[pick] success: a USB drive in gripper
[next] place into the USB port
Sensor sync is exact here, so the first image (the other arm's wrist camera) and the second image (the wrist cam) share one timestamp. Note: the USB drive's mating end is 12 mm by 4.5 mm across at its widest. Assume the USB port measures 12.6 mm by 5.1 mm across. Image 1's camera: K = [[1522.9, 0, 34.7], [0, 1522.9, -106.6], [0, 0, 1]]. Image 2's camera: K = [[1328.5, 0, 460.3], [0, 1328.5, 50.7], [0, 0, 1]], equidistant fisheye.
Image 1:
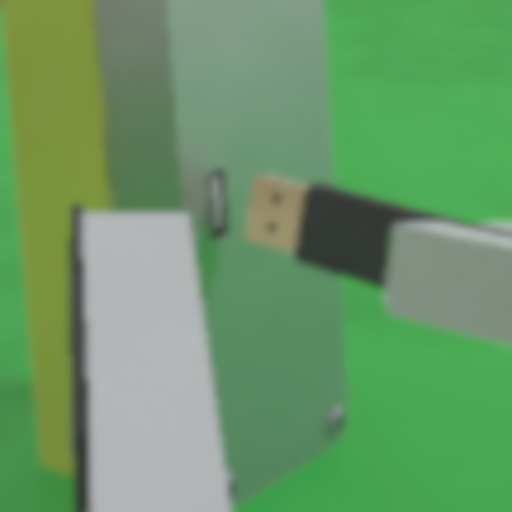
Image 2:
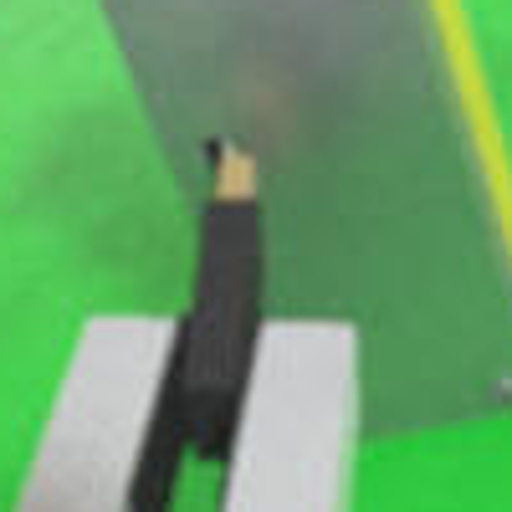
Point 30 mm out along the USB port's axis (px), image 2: (197, 280)
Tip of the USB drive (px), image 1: (255, 206)
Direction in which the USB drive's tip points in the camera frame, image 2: [-0.08, -0.49, 0.87]
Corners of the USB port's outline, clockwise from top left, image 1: (206, 175), (224, 168), (228, 233), (211, 241)
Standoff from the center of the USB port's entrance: 6.7 mm
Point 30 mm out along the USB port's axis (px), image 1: (350, 234)
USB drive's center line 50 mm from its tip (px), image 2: (218, 420)
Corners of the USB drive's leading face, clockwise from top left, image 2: (222, 156), (251, 155), (258, 219), (229, 220)
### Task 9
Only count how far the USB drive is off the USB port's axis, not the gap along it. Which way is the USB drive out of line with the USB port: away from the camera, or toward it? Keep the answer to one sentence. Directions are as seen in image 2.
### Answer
It is out of line toward the camera.
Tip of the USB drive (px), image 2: (240, 188)
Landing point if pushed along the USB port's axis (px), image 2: (246, 166)
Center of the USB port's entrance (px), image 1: (217, 205)
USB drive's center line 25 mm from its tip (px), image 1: (373, 240)
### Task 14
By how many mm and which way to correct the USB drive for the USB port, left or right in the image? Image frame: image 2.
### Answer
2.3 mm left
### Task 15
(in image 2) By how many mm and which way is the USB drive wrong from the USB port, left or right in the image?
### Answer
2.3 mm right
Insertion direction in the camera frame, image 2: [0.00, -0.42, 0.91]
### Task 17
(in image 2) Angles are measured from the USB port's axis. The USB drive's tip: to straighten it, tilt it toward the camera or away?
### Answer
Away, by 2°.
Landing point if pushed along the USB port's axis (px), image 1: (227, 200)
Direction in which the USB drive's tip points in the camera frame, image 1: [-0.73, -0.10, 0.68]
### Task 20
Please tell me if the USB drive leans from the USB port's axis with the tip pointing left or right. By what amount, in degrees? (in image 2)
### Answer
Left, 6 degrees
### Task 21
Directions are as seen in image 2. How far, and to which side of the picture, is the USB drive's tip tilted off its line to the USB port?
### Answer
6° to the left
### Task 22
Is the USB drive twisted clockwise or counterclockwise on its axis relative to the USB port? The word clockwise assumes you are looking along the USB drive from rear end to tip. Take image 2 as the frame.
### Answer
Clockwise
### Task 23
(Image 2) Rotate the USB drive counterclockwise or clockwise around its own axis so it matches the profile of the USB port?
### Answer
Counterclockwise
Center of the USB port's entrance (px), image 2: (230, 171)
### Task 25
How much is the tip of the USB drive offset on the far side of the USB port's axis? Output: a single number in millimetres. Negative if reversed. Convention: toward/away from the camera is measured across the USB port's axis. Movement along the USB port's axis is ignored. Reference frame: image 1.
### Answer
2.6
